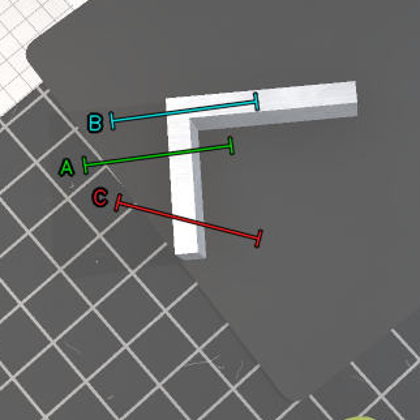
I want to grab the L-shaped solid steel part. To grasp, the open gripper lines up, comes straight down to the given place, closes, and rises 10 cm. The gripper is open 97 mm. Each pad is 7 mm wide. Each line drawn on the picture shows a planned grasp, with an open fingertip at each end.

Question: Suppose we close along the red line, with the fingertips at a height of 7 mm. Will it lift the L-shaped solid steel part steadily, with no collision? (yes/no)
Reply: no
